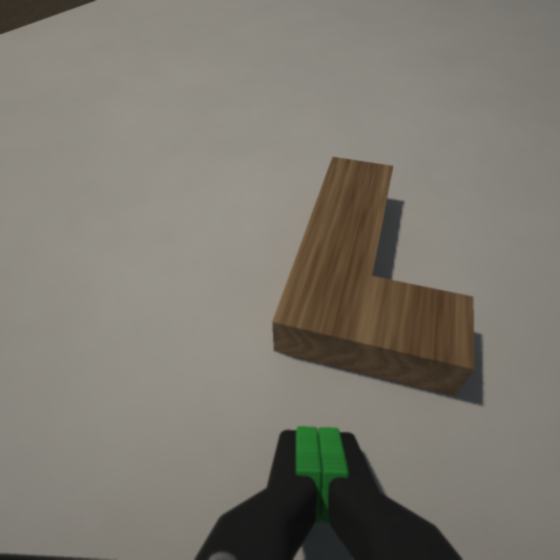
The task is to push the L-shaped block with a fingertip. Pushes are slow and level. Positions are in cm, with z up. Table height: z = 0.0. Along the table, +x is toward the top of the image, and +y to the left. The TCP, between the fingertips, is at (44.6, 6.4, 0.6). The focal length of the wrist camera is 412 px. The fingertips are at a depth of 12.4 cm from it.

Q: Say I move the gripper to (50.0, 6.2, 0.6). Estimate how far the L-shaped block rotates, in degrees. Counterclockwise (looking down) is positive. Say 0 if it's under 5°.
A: -6
